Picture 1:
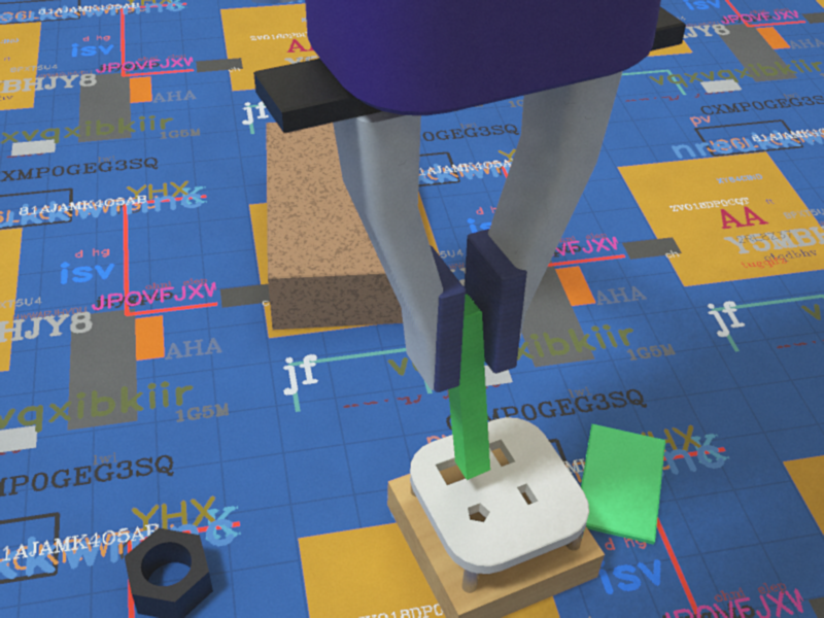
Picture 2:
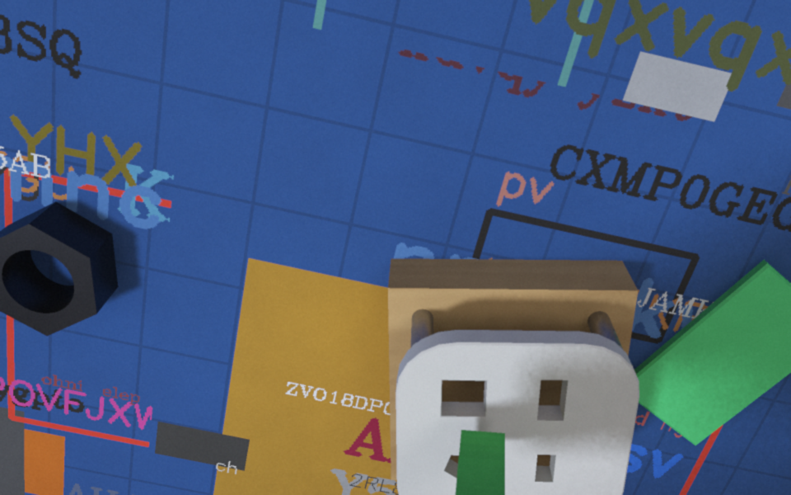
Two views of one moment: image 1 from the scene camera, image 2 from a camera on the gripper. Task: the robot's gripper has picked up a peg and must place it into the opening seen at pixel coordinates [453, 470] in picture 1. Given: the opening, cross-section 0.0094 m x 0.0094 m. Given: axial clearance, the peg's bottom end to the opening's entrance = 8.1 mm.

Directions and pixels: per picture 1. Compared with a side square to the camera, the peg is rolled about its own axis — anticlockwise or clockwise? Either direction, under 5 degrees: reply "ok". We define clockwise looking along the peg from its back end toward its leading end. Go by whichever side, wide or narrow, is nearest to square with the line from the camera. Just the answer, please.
Anticlockwise
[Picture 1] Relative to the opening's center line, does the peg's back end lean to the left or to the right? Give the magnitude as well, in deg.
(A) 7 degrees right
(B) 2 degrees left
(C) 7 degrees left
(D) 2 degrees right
C
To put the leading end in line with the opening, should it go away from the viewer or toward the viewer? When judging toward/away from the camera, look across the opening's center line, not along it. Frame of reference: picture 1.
Away
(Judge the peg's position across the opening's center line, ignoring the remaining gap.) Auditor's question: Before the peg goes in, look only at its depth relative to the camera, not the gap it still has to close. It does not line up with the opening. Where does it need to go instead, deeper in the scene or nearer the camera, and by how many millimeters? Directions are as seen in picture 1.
Deeper in the scene, 3.3 mm
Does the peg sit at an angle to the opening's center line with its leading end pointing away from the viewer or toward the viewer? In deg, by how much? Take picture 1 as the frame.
Toward, 1 degree
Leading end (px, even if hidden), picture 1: (472, 466)
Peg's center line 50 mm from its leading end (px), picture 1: (464, 363)
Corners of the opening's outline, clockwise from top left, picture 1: (434, 464), (459, 455), (471, 476), (447, 485)
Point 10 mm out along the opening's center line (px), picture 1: (455, 452)
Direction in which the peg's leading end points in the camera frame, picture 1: [0.09, 0.72, 0.69]
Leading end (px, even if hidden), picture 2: (482, 448)
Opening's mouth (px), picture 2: (463, 399)
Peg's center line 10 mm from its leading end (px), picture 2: (480, 480)
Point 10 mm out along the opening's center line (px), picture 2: (466, 430)
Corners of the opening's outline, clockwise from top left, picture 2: (441, 380), (487, 381), (485, 417), (441, 416)
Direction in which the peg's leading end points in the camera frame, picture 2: [0.14, -0.36, 0.92]
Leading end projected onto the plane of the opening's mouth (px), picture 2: (479, 422)
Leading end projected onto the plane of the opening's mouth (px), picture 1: (470, 480)
